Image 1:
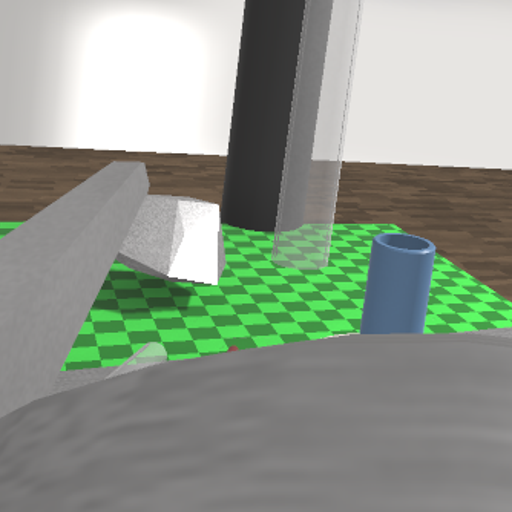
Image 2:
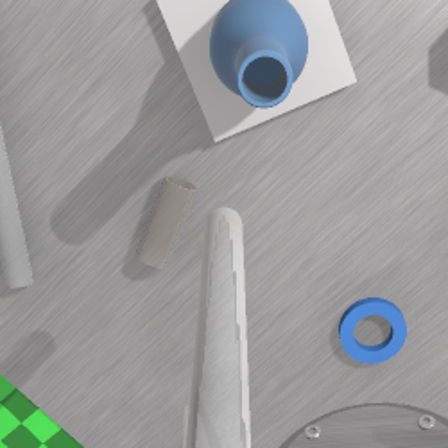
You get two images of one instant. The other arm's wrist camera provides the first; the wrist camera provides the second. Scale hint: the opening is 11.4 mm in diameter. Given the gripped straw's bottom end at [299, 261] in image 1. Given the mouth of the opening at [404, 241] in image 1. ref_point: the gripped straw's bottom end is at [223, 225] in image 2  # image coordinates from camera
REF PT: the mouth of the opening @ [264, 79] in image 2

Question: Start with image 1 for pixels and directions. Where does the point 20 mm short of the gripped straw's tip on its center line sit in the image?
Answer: [314, 150]
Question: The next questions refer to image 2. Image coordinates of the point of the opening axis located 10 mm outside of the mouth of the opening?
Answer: [266, 86]
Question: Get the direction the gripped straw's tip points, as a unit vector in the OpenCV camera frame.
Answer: [0.06, -0.41, 0.91]
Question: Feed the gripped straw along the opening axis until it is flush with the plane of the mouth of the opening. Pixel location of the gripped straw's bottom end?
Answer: [223, 222]
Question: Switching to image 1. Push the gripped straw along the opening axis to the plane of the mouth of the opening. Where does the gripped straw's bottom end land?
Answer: [297, 278]
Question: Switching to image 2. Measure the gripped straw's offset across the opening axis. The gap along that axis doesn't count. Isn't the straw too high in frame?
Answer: No
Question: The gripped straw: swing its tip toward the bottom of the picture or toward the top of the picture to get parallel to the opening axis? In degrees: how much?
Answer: 1° up
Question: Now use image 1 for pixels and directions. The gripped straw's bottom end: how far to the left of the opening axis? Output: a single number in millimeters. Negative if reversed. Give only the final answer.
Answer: 20
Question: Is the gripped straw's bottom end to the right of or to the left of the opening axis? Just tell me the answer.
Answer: Left
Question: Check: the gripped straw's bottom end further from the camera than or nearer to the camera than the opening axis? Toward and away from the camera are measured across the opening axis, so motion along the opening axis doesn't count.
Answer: Nearer
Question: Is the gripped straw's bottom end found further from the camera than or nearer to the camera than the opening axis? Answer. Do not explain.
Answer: Nearer
